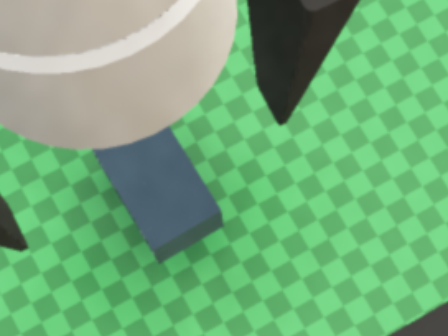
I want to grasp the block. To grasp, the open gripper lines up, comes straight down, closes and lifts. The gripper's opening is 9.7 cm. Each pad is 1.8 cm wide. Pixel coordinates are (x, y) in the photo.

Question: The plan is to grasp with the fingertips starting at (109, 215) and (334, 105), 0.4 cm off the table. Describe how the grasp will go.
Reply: It's held firmly, and lifts cleanly.
